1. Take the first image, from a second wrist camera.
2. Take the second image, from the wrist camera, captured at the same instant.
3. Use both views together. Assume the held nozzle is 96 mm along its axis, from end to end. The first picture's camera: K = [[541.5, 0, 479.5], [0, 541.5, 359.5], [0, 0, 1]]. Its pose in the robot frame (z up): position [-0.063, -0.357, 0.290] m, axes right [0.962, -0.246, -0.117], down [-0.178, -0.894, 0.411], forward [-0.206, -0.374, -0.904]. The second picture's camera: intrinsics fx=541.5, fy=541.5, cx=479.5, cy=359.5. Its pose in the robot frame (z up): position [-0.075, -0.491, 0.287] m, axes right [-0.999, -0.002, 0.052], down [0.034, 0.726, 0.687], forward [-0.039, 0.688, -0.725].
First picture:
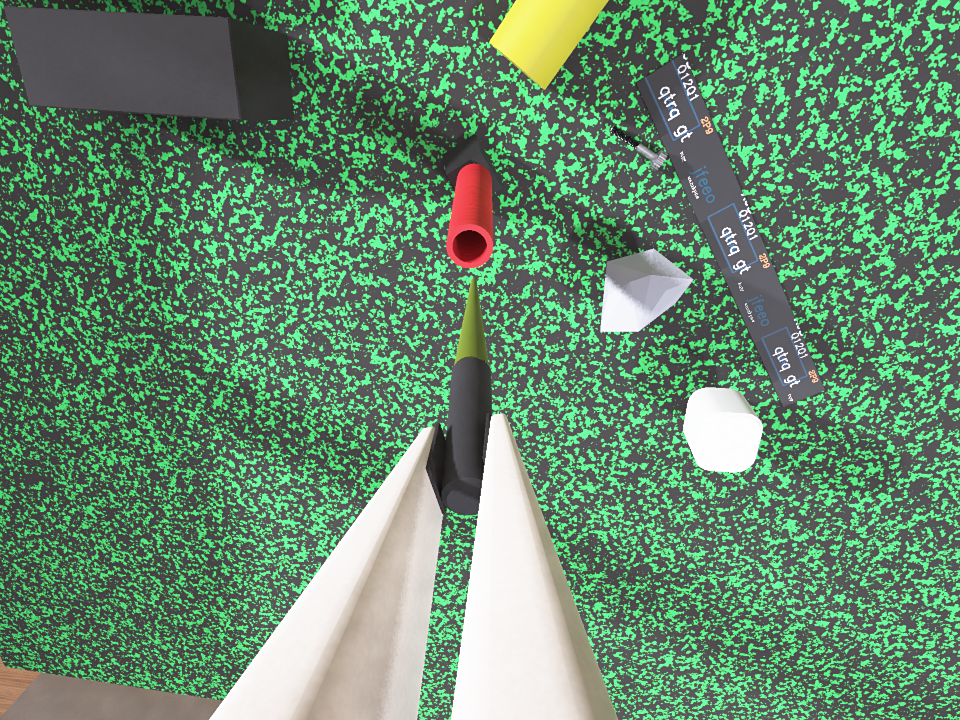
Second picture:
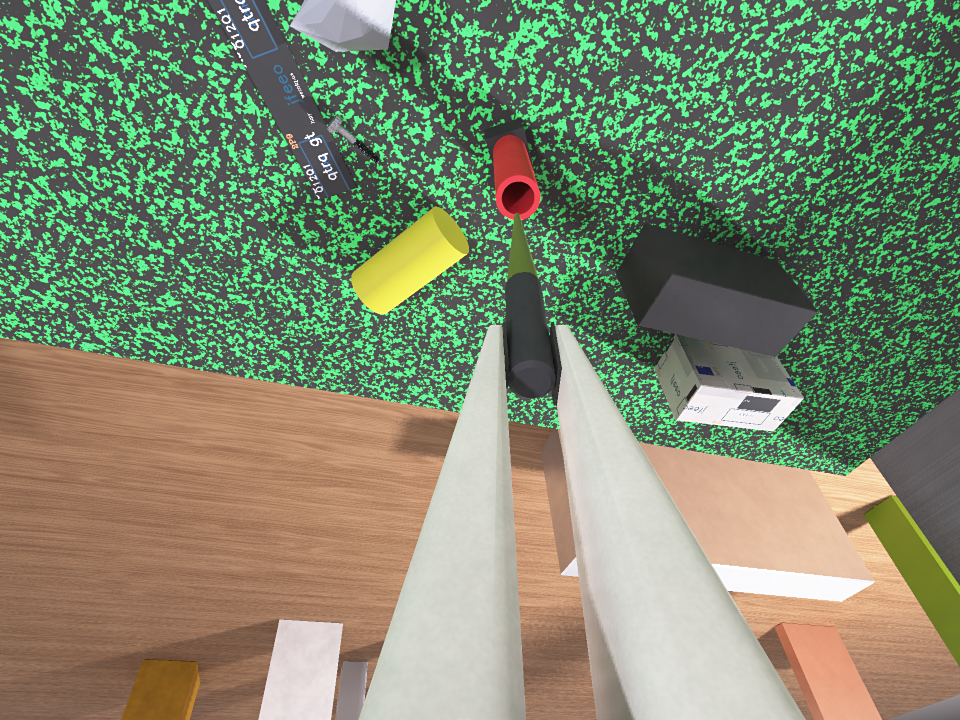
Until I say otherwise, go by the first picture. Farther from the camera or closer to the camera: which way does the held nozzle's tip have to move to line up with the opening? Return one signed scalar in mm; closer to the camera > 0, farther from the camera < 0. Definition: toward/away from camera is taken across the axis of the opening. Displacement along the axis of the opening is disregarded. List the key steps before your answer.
The first picture: tip at (474, 280), opening at (469, 246)
The second picture: tip at (516, 215), opening at (518, 198)
Let g be the gap along the axis, d the offset away from the first picture's camera, and s the offset to the right in the first picture
s ≈ 2.2 mm
In the first picture it looks 10.6 mm out along the axis: 0.38 g + 0.92 d - 0.01 s = 10.6
In the second picture it looks 5.5 mm out along the axis: 0.28 g - 0.82 d - 0.5 s = 5.5
Solving: g = 26.0 mm, d = 0.8 mm
Answer: 0.8

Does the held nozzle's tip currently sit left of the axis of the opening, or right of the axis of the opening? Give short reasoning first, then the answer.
Tip at (474, 280), opening at (469, 246)
Gap along the axis ≈ 25.8 mm
Pushed straight in, it lands at (475, 249)
Its miss has a component of 6.0 px right
Scale that way ≈ 2.74 px/mm
Offset = 6.0 / 2.74 = 2.2 mm
Answer: right

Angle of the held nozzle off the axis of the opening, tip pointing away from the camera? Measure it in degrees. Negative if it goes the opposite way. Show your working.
Tip at (474, 280)
50 mm back along its center line: (471, 362)
If it were straight, that would be at (469, 368)
The difference has a component of 6.1 px closer to the camera
At about 3.29 px/mm, that's 6.1 / 3.29 = 1.9 mm
Its back end leans asin(1.9 / 50) = 2° that way, so its tip points farther from the camera
Answer: 2

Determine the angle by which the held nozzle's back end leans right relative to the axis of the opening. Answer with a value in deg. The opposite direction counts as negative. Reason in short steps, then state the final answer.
Tip at (474, 280)
50 mm back along its center line: (471, 362)
If it were straight, that would be at (469, 368)
The difference has a component of 1.5 px right
At about 4.01 px/mm, that's 1.5 / 4.01 = 0.4 mm
Its back end leans asin(0.4 / 50) = 0° that way
Answer: 0
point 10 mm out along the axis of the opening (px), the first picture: (468, 257)
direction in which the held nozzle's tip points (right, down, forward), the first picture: [0.00, -0.53, 0.85]
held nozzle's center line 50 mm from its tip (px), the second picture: (522, 280)
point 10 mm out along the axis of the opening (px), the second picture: (519, 205)
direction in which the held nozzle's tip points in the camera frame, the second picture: [0.03, -0.56, 0.83]
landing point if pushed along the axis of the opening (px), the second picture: (513, 194)
